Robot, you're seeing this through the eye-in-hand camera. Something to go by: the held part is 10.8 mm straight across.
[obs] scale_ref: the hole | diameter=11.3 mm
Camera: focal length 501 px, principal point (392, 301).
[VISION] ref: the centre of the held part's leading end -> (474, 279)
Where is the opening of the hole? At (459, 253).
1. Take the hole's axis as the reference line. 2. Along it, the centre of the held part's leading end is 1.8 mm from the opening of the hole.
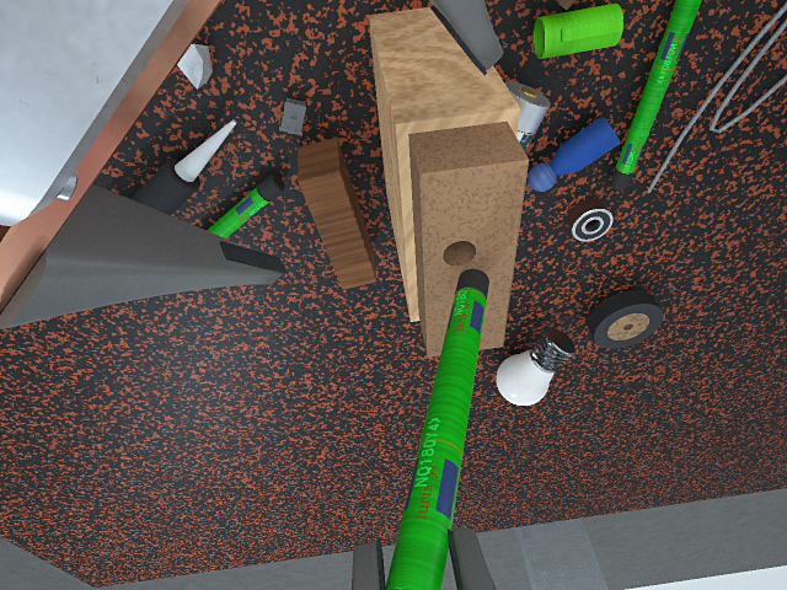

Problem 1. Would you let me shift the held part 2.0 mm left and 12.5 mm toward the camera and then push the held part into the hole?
No. Tilt the held part's rear end 17° right and 14° away from the camera, pivoting on its leading end. Then make that move, and slide it straight in.
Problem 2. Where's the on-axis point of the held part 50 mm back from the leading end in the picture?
(453, 383)
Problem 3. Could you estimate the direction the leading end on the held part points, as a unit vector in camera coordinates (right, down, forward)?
[0.24, -0.61, 0.75]
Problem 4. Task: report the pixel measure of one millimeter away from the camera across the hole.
2.1
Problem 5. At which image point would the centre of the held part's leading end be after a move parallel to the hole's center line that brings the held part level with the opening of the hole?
(472, 276)
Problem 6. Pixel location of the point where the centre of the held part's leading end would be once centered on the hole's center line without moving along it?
(460, 257)
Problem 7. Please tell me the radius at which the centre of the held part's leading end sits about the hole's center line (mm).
12.6 mm
